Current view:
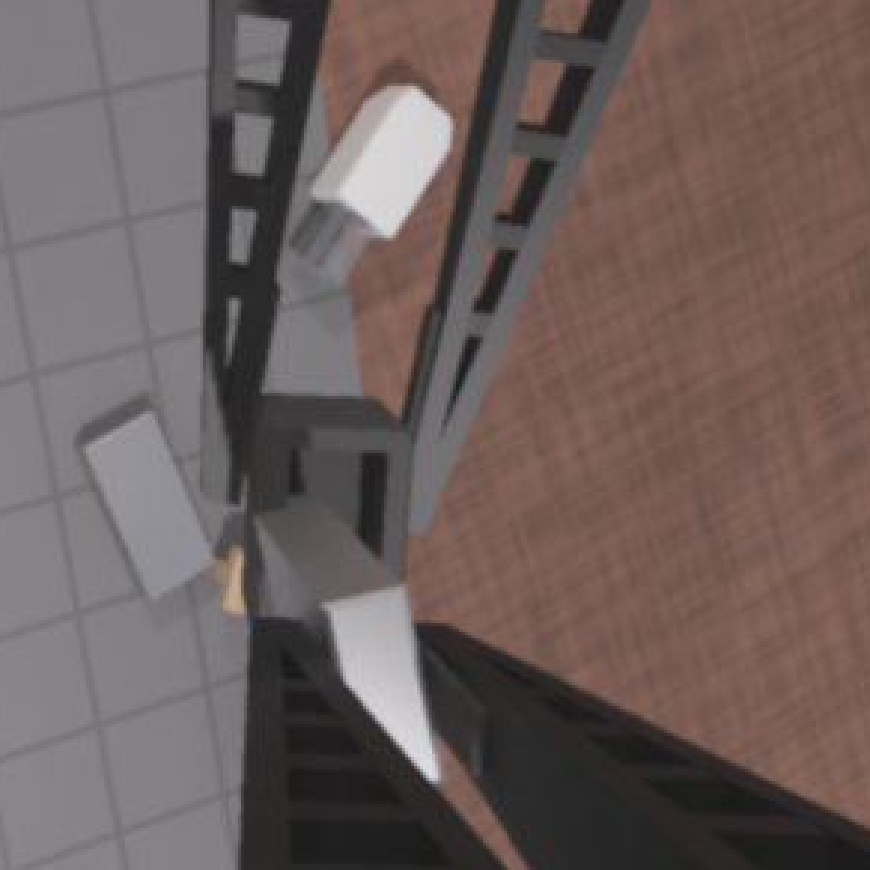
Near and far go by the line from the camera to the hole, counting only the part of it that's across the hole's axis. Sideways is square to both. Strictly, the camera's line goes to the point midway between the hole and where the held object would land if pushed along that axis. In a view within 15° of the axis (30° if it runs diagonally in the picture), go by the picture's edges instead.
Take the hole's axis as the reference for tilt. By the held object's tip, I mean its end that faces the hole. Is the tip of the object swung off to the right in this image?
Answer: No.

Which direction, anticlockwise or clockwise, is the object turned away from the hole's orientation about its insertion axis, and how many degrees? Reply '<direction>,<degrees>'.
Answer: anticlockwise,15.2

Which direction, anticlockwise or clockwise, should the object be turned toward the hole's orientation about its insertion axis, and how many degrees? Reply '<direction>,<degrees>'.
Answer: clockwise,15.2

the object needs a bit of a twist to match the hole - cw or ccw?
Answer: cw

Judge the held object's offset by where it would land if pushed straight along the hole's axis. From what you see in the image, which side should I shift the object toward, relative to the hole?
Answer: The right

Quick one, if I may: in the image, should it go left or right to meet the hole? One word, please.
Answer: right

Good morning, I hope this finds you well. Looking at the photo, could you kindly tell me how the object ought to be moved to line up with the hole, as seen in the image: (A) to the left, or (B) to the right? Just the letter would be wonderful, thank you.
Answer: B

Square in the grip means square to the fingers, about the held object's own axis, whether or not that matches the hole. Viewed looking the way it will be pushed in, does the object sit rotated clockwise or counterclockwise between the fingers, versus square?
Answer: counterclockwise
